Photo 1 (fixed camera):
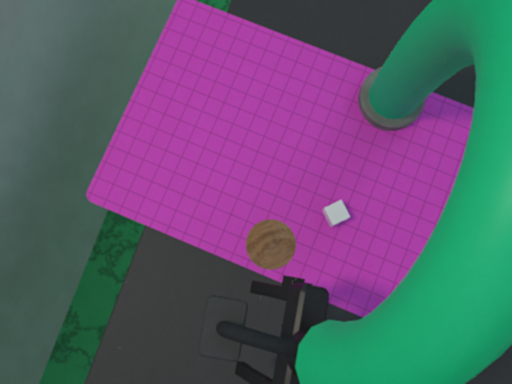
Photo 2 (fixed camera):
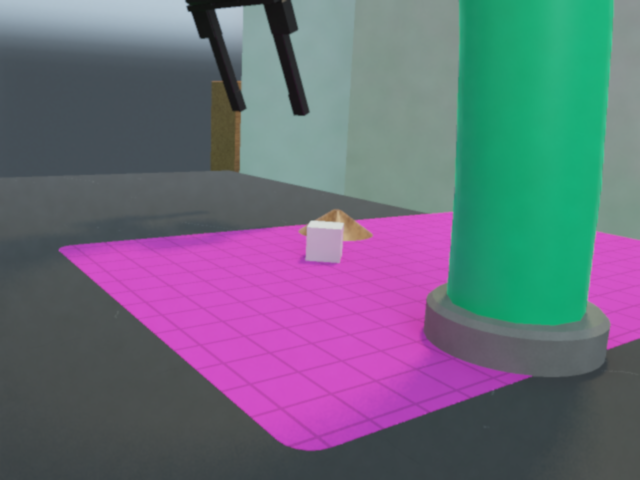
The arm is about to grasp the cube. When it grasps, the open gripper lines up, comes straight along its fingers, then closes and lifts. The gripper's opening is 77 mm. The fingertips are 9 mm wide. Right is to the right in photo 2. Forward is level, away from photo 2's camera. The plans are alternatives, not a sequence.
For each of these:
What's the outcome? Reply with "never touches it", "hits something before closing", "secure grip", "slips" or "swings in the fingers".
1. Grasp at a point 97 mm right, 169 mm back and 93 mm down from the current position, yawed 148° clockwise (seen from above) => hits something before closing
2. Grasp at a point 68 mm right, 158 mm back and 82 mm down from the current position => slips
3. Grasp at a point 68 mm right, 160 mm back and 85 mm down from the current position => slips
